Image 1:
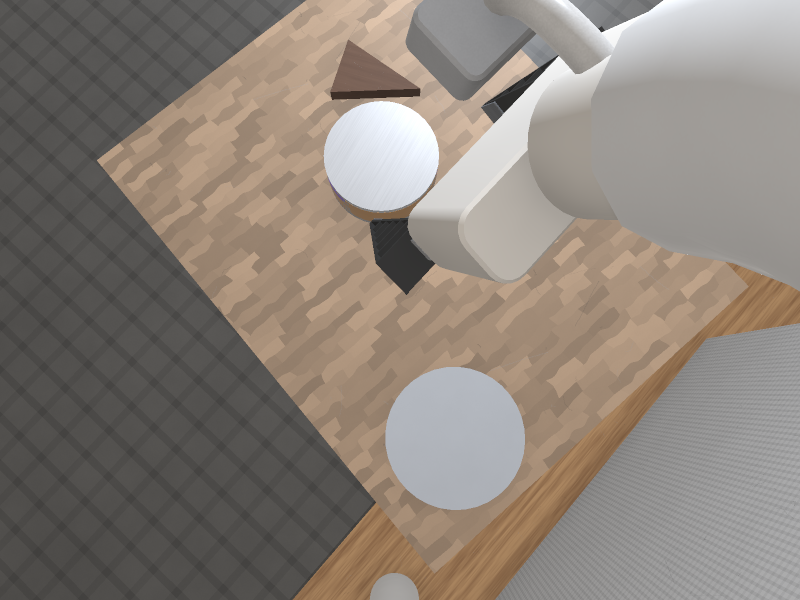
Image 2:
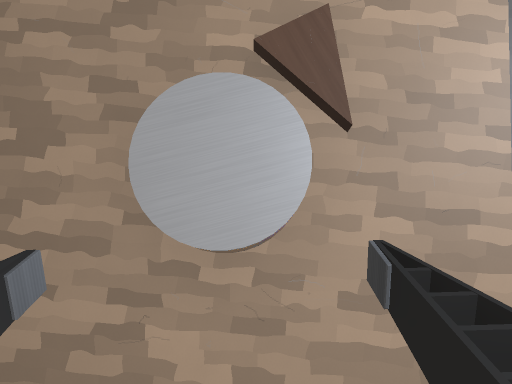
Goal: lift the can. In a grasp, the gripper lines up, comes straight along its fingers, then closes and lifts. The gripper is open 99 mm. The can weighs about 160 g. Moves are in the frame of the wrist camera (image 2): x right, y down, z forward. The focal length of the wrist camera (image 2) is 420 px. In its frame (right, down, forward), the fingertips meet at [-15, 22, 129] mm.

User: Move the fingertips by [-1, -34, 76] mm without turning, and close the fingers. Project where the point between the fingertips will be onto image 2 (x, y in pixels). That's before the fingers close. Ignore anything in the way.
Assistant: [222, 167]

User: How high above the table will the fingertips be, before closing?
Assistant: 24 mm

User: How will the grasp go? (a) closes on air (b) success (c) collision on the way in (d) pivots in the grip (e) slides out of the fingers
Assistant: b

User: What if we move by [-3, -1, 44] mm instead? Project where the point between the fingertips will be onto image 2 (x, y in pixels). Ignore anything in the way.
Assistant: [212, 244]

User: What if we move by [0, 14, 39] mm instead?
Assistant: [217, 282]
